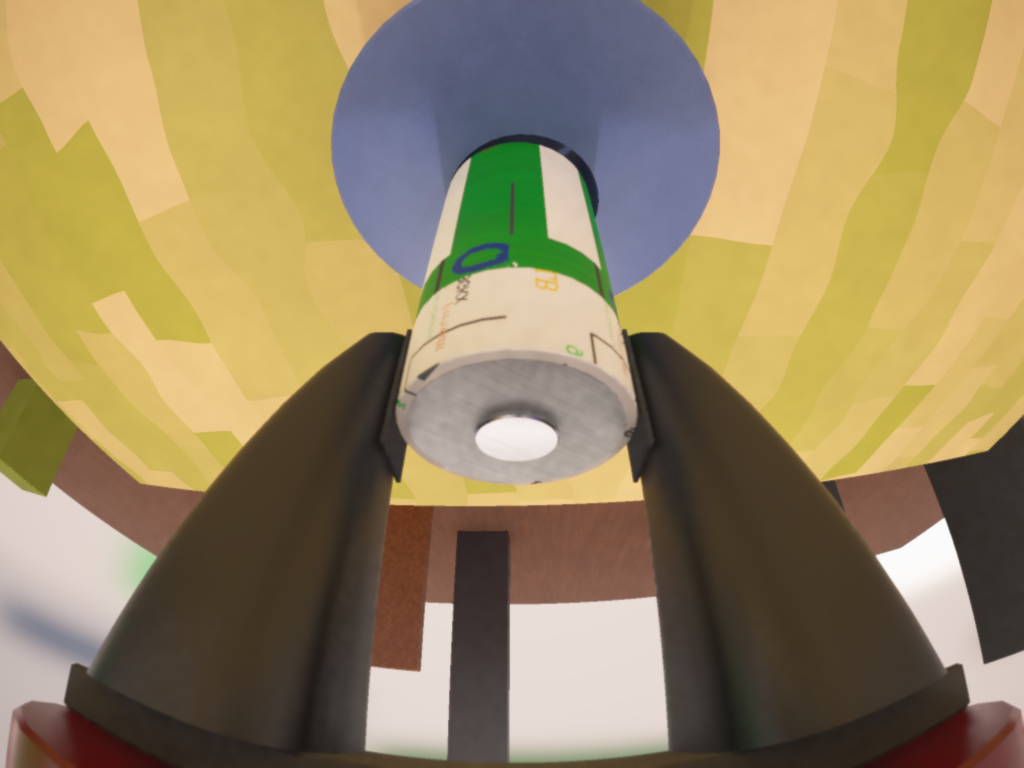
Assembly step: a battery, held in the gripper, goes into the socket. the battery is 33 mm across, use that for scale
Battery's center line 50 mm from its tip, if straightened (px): [518, 369]
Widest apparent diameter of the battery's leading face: 142 px
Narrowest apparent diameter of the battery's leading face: 121 px
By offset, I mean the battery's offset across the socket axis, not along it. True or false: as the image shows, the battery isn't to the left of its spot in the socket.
False
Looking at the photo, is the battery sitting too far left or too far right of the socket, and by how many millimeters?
Too far left, 1.2 mm
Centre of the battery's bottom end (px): [518, 207]
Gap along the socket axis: 0.3 mm
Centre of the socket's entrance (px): [523, 204]
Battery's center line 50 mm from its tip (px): [517, 371]
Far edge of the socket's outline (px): [524, 264]
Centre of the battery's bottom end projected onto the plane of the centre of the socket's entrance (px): [518, 206]
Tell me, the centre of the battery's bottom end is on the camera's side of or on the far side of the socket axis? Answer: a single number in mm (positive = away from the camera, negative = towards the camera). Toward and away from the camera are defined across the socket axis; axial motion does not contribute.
0.6
